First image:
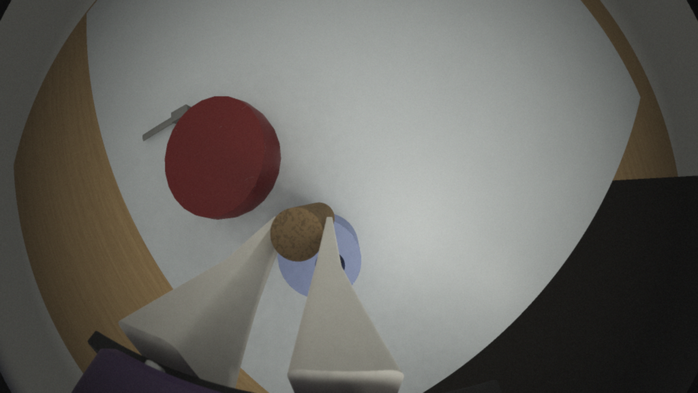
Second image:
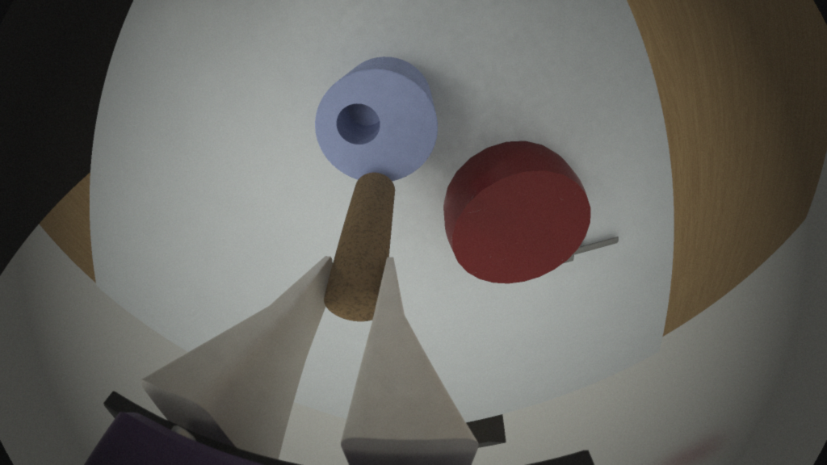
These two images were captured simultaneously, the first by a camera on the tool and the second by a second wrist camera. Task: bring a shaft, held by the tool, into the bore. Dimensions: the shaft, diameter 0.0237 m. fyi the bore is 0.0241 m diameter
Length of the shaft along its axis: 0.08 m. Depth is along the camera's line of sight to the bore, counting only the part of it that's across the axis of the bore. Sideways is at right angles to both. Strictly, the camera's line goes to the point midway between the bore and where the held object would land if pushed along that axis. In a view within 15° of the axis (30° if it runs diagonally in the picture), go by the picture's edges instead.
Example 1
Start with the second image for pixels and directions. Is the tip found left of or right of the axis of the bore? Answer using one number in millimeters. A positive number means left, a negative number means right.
-20.3
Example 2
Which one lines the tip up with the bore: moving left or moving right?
Left
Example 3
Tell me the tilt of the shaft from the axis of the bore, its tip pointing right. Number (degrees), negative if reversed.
0
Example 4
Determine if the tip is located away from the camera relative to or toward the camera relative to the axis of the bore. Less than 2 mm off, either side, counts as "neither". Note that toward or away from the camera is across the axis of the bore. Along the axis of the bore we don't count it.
Away
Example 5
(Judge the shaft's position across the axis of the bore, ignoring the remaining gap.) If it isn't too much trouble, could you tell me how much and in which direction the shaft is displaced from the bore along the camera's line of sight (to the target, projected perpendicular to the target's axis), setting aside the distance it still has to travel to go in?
33.6 mm away from the camera
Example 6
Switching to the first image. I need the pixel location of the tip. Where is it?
(319, 218)
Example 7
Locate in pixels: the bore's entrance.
(329, 265)
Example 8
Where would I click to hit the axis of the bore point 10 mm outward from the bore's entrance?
(328, 269)
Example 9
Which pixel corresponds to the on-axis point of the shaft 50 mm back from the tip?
(307, 226)
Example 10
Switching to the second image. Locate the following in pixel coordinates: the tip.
(375, 190)
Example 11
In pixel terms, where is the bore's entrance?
(358, 124)
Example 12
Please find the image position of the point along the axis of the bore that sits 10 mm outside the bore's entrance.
(354, 131)
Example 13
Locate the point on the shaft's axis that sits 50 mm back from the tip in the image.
(363, 250)
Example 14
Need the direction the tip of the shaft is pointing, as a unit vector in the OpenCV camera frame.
[0.00, -0.66, 0.76]
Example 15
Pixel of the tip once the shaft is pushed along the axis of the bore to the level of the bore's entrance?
(376, 184)
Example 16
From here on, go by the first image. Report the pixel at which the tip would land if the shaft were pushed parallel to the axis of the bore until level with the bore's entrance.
(320, 217)
